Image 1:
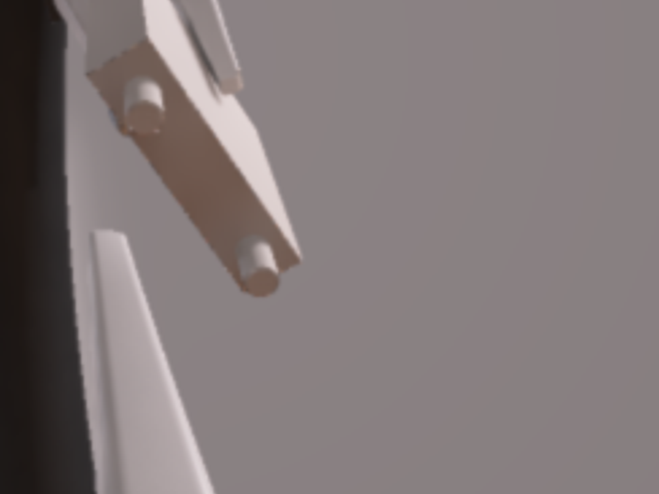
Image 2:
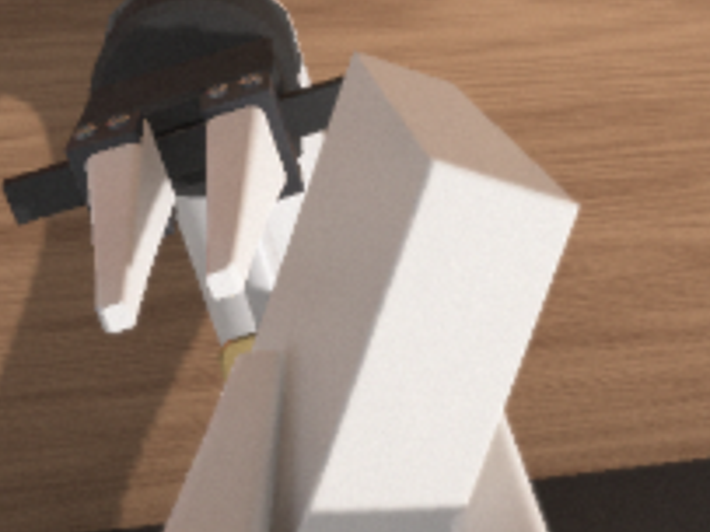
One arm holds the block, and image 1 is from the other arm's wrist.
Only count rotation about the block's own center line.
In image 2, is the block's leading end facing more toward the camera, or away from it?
Away

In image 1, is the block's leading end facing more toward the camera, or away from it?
Toward

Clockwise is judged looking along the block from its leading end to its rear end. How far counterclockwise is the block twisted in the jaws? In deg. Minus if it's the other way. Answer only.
18
